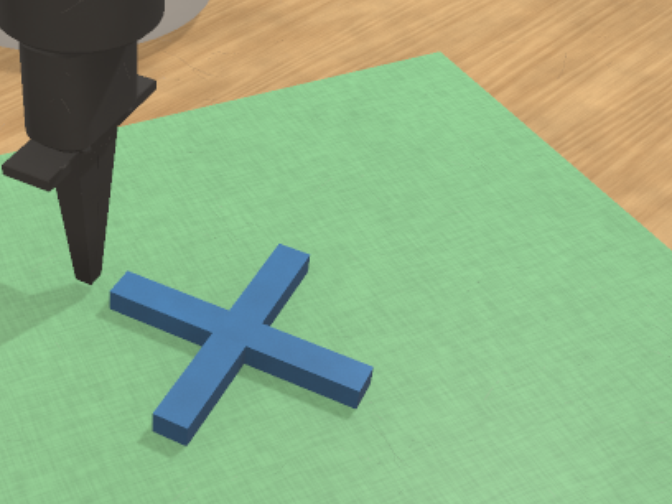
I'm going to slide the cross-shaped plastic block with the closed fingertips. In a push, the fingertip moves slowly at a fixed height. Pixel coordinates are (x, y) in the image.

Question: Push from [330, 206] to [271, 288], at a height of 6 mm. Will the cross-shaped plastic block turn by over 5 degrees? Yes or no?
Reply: No
